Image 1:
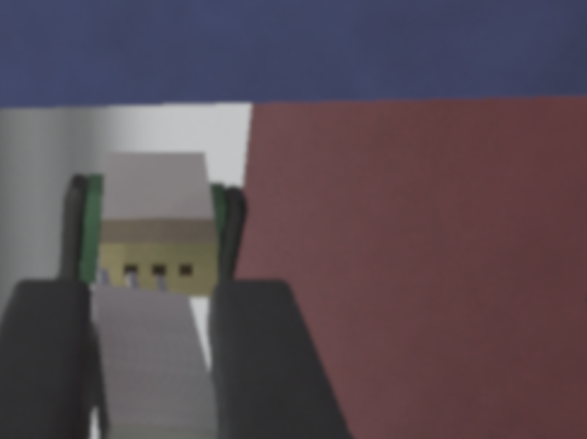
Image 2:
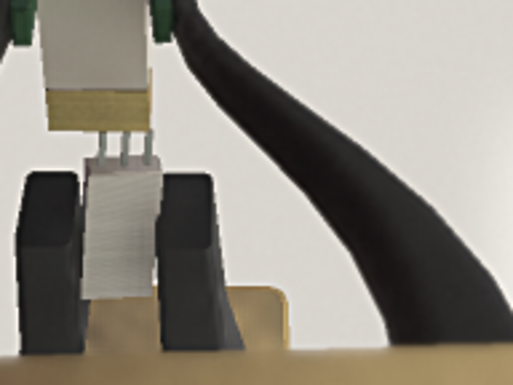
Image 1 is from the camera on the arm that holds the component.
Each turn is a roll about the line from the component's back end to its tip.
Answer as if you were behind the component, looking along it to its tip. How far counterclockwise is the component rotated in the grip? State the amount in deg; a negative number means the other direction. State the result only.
-12
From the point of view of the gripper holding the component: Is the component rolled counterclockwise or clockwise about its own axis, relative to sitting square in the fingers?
clockwise
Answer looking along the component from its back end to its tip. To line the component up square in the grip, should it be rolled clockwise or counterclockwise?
counterclockwise
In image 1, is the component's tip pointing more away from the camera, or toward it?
away
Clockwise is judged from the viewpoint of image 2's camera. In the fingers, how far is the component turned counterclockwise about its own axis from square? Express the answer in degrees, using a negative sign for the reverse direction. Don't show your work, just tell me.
+12
